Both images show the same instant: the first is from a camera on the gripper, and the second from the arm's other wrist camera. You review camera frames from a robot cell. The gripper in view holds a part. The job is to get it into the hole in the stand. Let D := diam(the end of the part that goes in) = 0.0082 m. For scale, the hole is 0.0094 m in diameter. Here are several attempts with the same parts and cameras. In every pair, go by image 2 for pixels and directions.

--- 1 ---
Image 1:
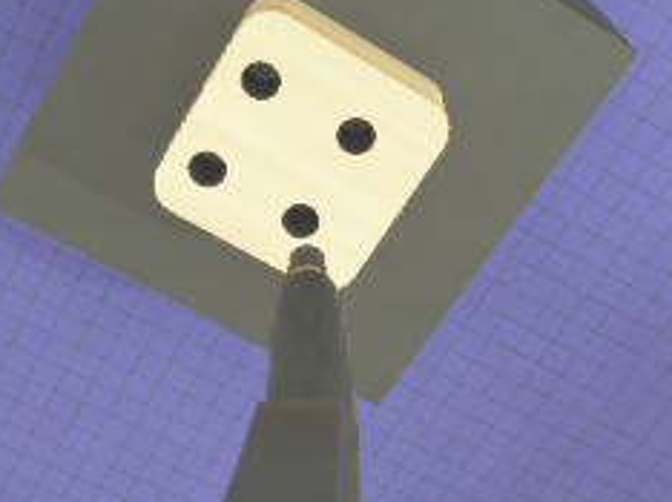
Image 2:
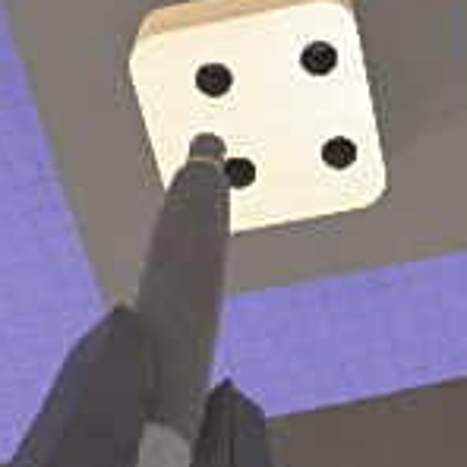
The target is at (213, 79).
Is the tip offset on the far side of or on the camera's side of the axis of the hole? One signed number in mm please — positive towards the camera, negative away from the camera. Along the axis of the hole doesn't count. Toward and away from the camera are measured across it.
-4.2

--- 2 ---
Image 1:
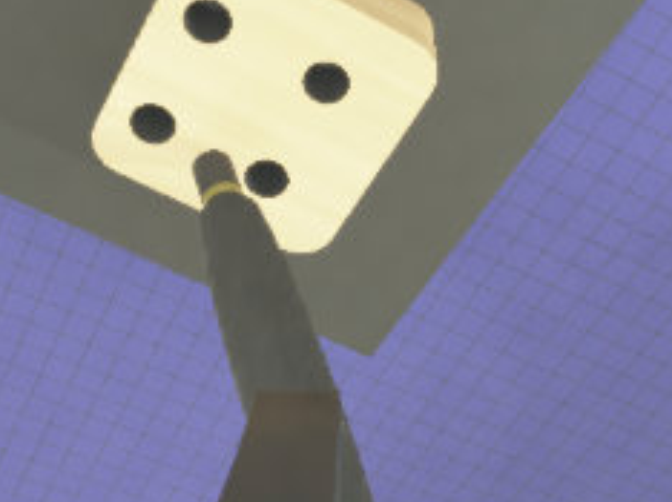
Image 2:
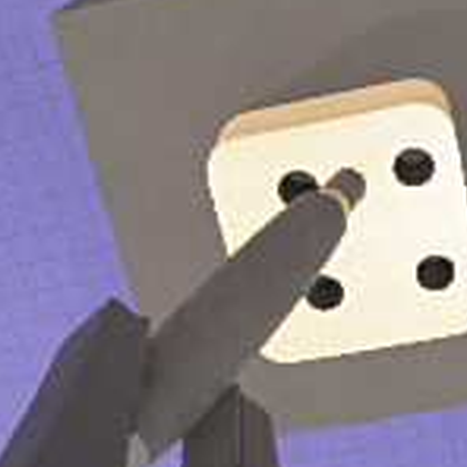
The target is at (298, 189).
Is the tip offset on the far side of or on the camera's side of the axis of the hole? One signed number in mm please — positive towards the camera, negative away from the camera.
4.7
